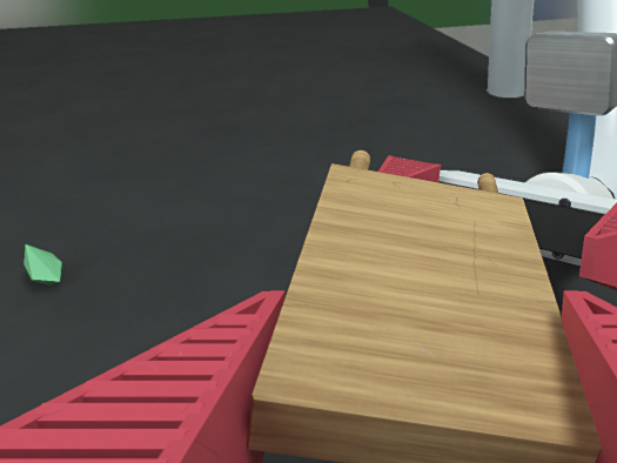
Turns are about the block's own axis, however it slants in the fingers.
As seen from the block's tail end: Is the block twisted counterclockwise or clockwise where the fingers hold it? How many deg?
11° clockwise
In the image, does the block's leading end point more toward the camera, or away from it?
away
